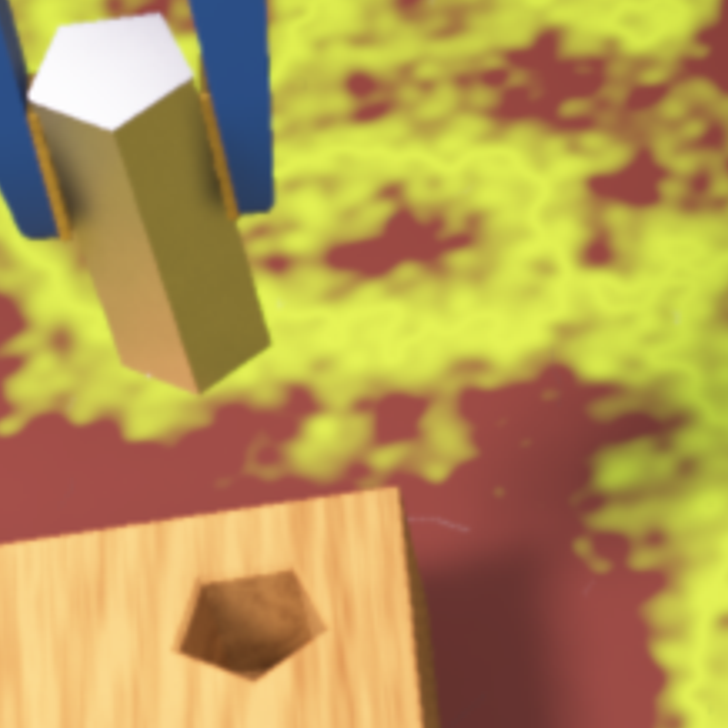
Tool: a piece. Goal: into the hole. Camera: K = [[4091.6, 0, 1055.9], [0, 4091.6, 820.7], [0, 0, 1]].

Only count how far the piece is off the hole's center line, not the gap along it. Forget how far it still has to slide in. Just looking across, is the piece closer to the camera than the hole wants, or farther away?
farther away

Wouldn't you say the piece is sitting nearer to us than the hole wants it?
No

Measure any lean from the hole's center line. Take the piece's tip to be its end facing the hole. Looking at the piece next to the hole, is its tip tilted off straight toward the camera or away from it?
Its tip is tilted off away from the camera.

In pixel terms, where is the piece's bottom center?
[197, 337]

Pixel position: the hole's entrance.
[250, 618]

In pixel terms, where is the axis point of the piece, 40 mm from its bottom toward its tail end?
[127, 121]

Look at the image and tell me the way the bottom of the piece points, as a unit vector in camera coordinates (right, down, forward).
[0.05, 0.58, 0.81]

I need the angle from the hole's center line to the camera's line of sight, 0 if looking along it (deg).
42°

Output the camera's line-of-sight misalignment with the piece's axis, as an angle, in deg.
45°

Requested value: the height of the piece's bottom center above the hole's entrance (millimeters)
37.9 mm

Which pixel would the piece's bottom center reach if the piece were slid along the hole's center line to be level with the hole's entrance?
[250, 527]

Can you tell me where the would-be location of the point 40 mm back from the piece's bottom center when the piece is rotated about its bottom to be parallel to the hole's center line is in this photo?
[133, 113]
